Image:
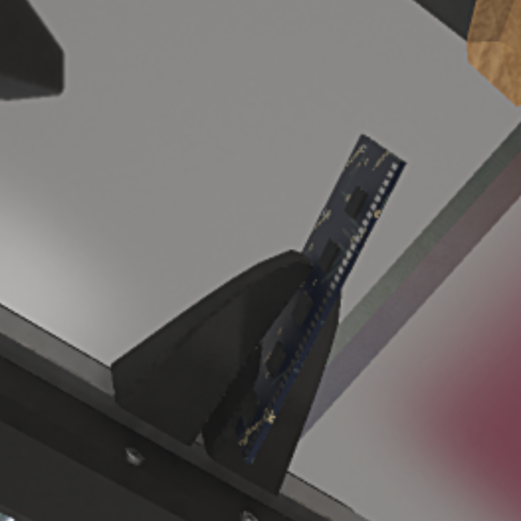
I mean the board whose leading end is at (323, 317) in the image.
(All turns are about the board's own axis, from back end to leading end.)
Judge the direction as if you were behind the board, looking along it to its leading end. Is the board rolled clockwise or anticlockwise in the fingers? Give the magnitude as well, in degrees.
Clockwise, 9°
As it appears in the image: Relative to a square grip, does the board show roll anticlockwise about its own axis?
Yes
